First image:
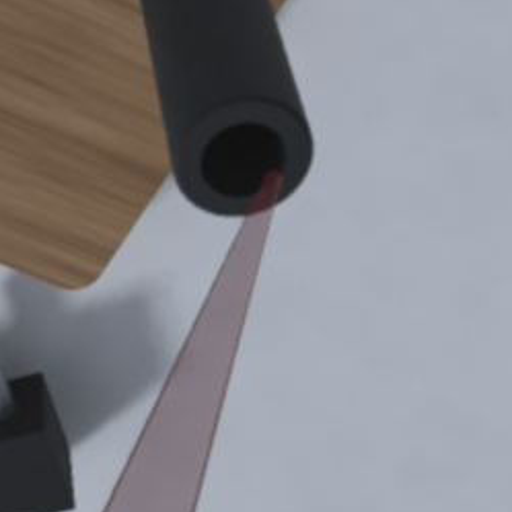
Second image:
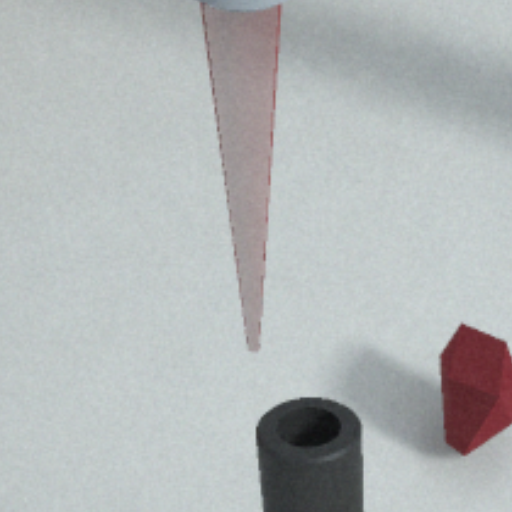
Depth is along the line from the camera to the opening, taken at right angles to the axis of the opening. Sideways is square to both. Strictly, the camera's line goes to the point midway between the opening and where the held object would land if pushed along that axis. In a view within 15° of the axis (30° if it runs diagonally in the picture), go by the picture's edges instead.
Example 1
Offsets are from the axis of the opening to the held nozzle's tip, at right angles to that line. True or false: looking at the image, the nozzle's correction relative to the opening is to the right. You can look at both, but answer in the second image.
True

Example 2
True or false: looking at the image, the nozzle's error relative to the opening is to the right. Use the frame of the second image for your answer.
False

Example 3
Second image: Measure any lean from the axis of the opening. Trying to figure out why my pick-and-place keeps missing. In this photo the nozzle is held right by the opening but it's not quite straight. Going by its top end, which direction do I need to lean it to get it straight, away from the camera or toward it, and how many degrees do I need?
Away from the camera, 20°

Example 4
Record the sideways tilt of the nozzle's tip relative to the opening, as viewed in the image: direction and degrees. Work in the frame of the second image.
Left, 2°
